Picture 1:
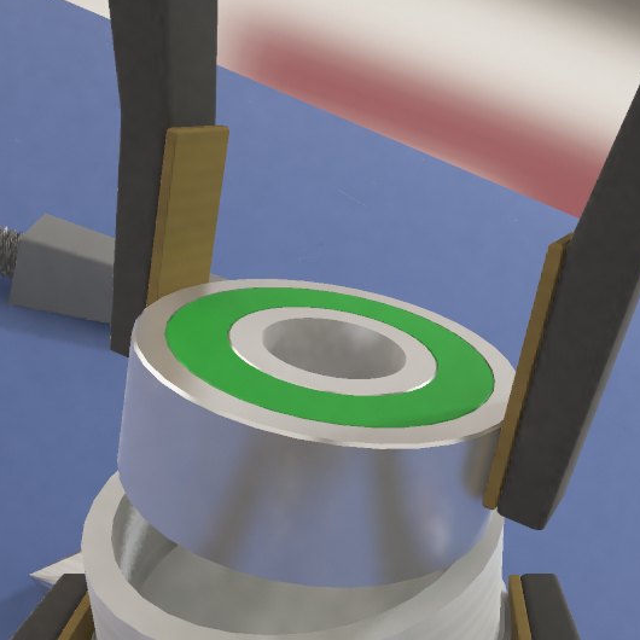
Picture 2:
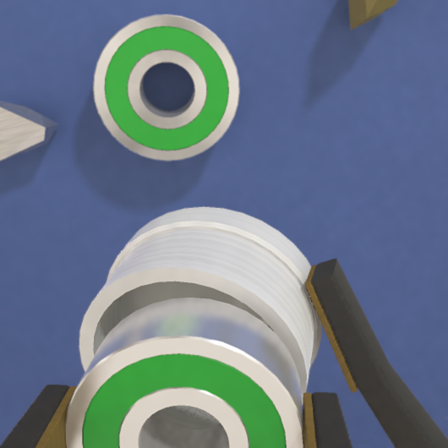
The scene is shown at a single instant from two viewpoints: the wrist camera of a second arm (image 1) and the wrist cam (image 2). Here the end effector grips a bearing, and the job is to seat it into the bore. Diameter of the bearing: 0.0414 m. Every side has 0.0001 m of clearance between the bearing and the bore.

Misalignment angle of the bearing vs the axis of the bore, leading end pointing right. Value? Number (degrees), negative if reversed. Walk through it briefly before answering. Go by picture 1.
Leading end at [312, 465]
10 mm back along its center line: [327, 385]
If it were straight, that would be at [307, 386]
The difference has a component of 19.8 px right
At about 9.33 px/mm, that's 19.8 / 9.33 = 2.1 mm
Its tail end leans asin(2.1 / 10) = 12° that way, so its leading end points left
So: -12

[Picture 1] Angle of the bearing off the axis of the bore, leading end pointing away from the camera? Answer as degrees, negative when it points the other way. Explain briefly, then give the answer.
If it were straight, the bearing would be seen about 56° from end-on
It's seen about 60° from end-on
Its tail end leans 60 - 56 = 4° away from the camera, so its leading end points towards the camera
So: -4

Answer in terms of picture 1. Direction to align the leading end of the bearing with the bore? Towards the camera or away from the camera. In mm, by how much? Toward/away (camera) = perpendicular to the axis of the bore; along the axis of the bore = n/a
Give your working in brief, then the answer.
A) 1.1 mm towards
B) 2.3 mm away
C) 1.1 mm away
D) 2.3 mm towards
Picture 1: leading end at [312, 465], bore at [299, 499]
Picture 2: leading end at [194, 394], bore at [189, 368]
Let g be the gap along the axis, d the offset away from picture 1's camera, and s the offset to the right in picture 1
s ≈ 1.7 mm
In picture 1 it looks 3.6 mm out along the axis: 0.81 g + 0.59 d - 0.01 s = 3.6
In picture 2 it looks 4.2 mm out along the axis: 0.69 g - 0.42 d - 0.59 s = 4.2
Solving: g = 6.1 mm, d = -2.3 mm
So: B

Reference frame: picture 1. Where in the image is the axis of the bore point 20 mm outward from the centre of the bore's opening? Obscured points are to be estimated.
[289, 346]

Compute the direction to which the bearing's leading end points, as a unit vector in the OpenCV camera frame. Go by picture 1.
[-0.20, 0.94, 0.29]

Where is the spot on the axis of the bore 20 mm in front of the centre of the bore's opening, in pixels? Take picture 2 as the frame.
[157, 445]

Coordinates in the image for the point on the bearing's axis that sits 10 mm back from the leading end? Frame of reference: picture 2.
[187, 427]

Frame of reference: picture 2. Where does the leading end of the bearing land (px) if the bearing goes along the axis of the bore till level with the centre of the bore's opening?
[202, 373]

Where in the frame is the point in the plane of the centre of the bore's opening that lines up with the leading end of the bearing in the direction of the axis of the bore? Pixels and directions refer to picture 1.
[314, 510]
